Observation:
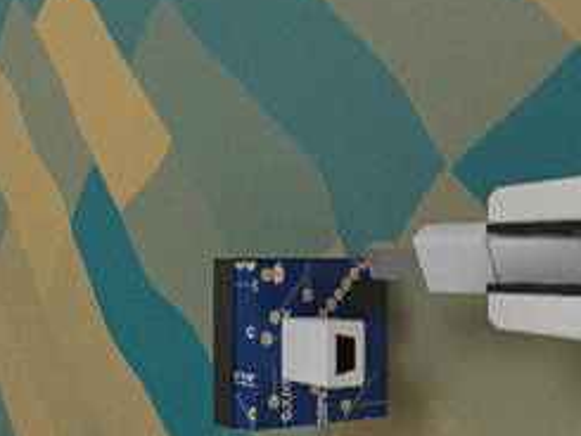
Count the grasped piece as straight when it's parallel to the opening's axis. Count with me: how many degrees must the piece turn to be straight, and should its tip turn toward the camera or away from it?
11 degrees, away from the camera.
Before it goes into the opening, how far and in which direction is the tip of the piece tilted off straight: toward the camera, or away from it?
11° toward the camera
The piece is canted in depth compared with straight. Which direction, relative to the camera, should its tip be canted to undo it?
Away from the camera
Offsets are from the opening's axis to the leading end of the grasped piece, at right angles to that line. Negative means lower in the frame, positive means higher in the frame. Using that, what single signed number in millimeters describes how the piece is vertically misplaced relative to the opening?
+14.5 mm
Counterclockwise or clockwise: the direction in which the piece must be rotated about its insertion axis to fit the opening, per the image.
clockwise
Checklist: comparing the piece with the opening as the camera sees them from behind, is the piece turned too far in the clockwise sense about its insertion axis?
No
